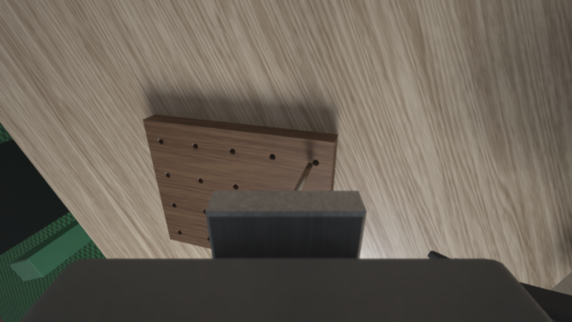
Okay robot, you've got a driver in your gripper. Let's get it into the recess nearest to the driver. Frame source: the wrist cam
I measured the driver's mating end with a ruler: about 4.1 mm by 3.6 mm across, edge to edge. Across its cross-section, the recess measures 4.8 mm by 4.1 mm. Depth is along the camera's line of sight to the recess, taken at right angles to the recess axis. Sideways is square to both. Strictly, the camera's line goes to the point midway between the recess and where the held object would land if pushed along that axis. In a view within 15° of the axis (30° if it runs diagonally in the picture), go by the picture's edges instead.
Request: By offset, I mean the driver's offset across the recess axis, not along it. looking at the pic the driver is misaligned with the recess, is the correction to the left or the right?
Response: to the right
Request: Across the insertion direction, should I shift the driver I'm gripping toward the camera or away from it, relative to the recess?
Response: I should shift it toward the camera.
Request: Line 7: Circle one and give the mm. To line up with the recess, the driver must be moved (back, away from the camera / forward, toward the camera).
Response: Forward, toward the camera, 2.3 mm
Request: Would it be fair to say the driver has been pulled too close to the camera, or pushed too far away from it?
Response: pushed
